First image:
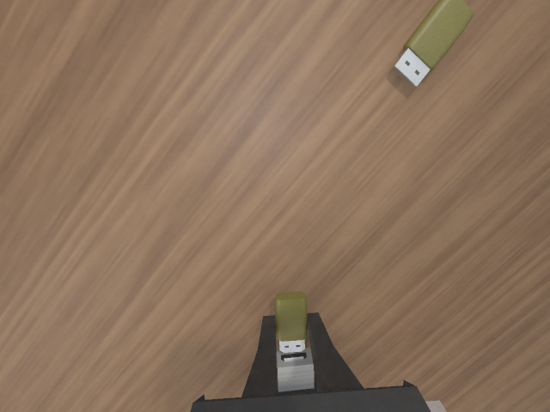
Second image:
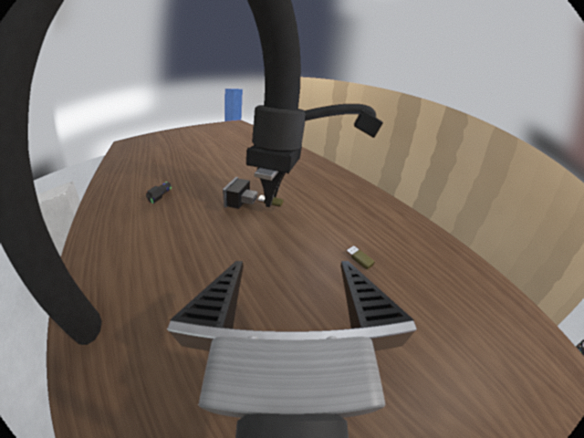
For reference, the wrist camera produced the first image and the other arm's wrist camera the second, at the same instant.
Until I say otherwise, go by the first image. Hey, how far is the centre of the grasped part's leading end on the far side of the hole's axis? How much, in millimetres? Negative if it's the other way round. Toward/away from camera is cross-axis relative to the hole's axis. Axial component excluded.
-0.9

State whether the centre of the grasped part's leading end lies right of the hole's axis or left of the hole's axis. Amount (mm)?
left, 0.6 mm

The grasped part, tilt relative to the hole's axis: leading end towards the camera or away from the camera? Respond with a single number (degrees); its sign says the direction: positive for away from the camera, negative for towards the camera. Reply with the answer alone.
-1
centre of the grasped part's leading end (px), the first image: (292, 349)
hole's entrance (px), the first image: (293, 357)
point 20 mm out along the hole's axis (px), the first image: (292, 329)
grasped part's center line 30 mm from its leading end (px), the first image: (290, 303)
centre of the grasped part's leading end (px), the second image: (259, 198)
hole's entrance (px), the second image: (255, 197)
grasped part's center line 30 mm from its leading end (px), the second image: (278, 202)
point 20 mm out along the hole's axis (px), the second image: (267, 200)
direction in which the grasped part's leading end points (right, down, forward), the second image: [-0.96, -0.23, 0.12]
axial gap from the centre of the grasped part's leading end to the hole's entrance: 6.9 mm
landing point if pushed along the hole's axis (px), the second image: (255, 197)
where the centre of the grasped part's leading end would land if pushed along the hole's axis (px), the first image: (292, 358)

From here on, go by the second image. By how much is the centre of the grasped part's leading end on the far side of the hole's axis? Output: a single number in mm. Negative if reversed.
0.1
